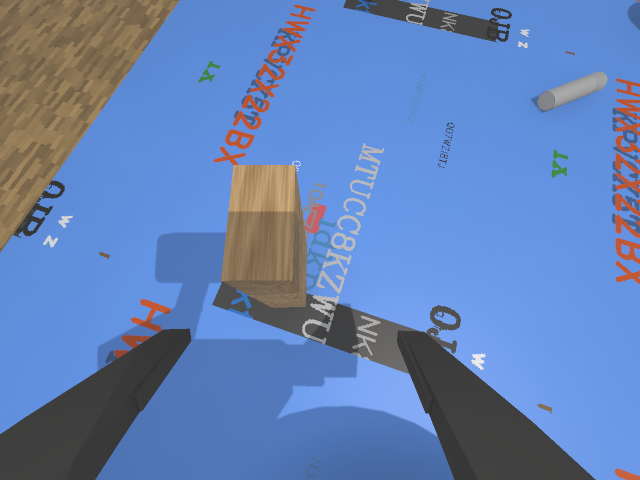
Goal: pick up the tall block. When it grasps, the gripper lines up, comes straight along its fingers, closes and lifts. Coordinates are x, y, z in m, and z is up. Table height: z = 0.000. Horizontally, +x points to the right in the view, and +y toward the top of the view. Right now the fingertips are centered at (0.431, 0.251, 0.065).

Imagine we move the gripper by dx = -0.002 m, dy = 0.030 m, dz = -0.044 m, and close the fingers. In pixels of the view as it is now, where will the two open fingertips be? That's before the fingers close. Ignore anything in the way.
(228, 277) and (368, 279)

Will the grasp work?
Yes.

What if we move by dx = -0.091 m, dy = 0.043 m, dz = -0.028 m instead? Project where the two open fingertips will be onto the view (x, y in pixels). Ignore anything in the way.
(53, 248) and (205, 250)

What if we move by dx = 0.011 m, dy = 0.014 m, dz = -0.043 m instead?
(248, 307) and (394, 308)

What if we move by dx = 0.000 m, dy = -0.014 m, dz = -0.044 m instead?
(223, 361) and (377, 362)
